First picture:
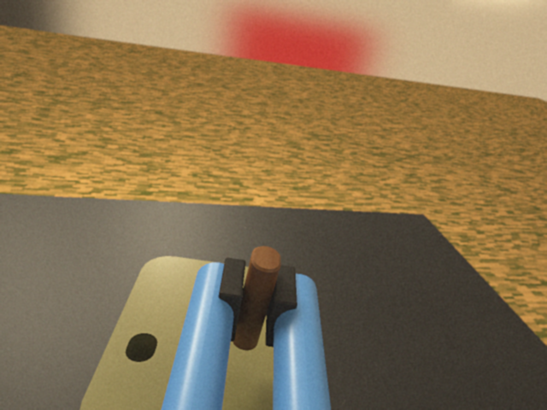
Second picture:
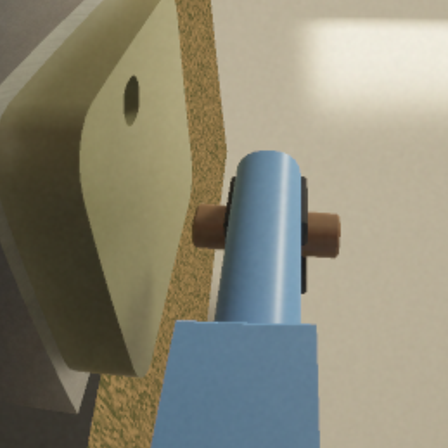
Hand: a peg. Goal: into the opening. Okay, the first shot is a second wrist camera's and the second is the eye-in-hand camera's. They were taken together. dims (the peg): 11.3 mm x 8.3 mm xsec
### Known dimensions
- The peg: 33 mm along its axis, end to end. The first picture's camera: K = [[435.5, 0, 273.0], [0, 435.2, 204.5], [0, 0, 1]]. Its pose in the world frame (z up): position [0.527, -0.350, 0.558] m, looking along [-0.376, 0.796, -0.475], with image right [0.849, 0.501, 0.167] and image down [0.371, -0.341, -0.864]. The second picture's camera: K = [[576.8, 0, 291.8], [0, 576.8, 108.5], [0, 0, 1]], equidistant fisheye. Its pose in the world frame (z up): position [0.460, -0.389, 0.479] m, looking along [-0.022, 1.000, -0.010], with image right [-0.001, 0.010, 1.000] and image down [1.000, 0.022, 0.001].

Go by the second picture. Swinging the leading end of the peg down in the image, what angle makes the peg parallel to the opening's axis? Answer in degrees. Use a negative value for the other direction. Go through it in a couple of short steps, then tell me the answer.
Leading end at (195, 225)
30 mm back along its center line: (326, 235)
If it were straight, that would be at (326, 226)
The difference has a component of 8.8 px down in the image
At about 4.34 px/mm, that's 8.8 / 4.34 = 2.0 mm
Its tail end leans asin(2.0 / 30) = 4° that way, so its leading end points up in the image
Answer: +4
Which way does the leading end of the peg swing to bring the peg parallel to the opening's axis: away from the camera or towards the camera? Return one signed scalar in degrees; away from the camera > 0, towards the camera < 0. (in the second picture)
0
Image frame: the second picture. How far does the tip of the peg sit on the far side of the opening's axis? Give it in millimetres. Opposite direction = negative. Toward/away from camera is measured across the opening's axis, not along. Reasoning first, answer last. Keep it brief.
The second picture: leading end at (195, 225), opening at (131, 100)
The first picture: leading end at (244, 337), opening at (141, 347)
Let g be the gap along the axis, d the offset away from the second picture's camera, and s the offset downward in the second picture
s ≈ 26.7 mm
In the second picture it looks 14.1 mm out along the axis: 0.96 g + 0.28 d - 0.03 s = 14.1
In the first picture it looks 31.2 mm across the axis (right is positive): 0.75 d + 0.66 s = 31.2
Solving: g = 10.2 mm, d = 18.1 mm
Answer: +18.1
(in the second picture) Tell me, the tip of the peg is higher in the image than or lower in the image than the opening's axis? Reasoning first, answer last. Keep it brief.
Leading end at (195, 225), opening at (131, 100)
Gap along the axis ≈ 10.3 mm
Pushed straight in, it lands at (152, 223)
Its miss has a component of 122.7 px down in the image
Scale that way ≈ 4.6 px/mm
Offset = 122.7 / 4.6 = 26.7 mm
Answer: Lower
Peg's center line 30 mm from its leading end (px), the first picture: (264, 265)
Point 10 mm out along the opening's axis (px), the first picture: (142, 324)
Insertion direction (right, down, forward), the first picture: [-0.17, 0.86, 0.48]
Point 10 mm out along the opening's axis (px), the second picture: (179, 100)
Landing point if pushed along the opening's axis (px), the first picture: (240, 360)
